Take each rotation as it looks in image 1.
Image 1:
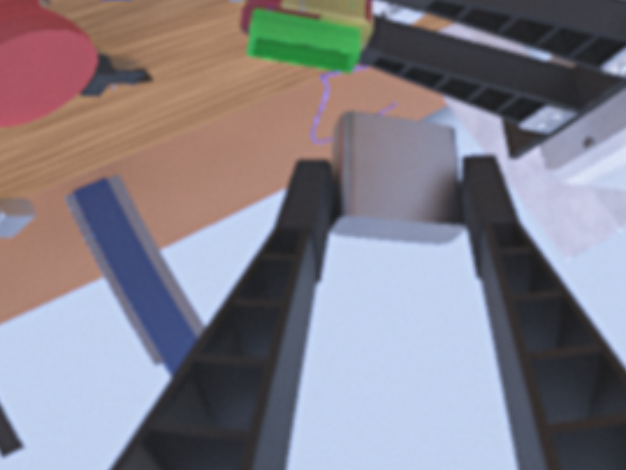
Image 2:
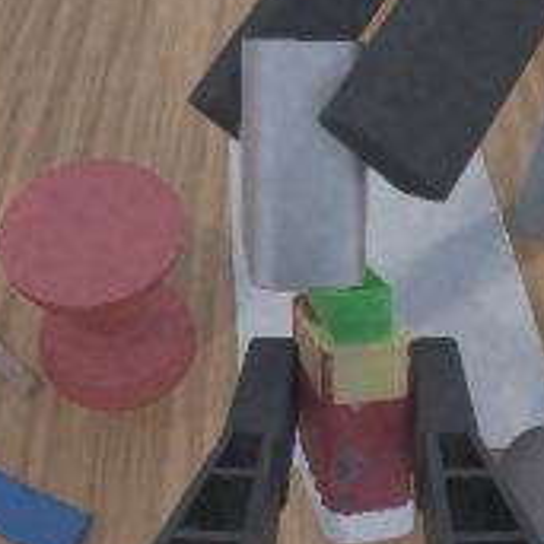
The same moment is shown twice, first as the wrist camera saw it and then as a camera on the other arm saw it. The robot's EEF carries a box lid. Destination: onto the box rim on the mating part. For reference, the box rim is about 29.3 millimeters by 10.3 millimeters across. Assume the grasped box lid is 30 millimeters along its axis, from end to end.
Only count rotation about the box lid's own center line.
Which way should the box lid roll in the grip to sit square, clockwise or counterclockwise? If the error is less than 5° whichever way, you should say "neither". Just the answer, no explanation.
Counterclockwise
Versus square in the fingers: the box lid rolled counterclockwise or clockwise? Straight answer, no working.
Clockwise
